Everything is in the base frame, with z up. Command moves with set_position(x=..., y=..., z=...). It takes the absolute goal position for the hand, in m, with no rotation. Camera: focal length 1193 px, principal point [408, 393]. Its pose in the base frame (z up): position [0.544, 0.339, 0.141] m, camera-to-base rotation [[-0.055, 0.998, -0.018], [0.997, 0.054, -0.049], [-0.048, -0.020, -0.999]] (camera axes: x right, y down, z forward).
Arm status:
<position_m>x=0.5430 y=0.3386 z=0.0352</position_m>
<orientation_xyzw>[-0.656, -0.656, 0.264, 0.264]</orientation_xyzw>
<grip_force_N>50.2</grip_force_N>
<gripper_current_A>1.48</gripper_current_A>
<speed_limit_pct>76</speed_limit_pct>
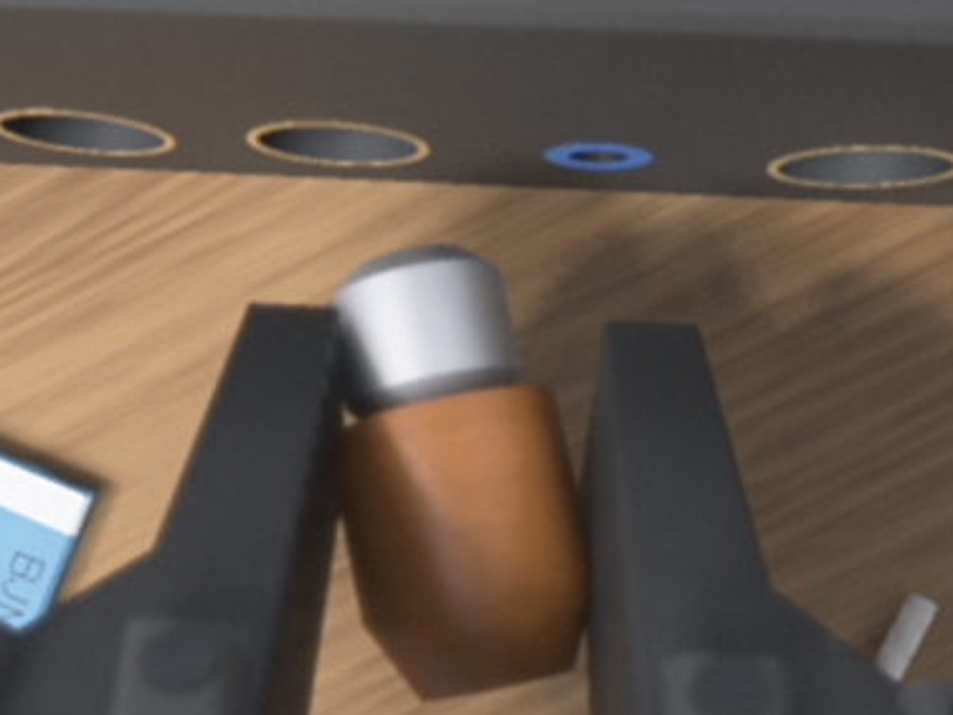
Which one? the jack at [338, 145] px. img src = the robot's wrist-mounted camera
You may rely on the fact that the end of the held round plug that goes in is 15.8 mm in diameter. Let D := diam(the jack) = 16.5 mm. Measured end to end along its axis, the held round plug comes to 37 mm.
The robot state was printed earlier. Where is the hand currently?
x=0.5430 y=0.3386 z=0.0352
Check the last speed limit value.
76%
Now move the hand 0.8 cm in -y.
set_position(x=0.5430, y=0.3306, z=0.0352)
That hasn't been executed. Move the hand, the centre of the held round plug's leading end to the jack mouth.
set_position(x=0.5294, y=0.3302, z=0.0217)
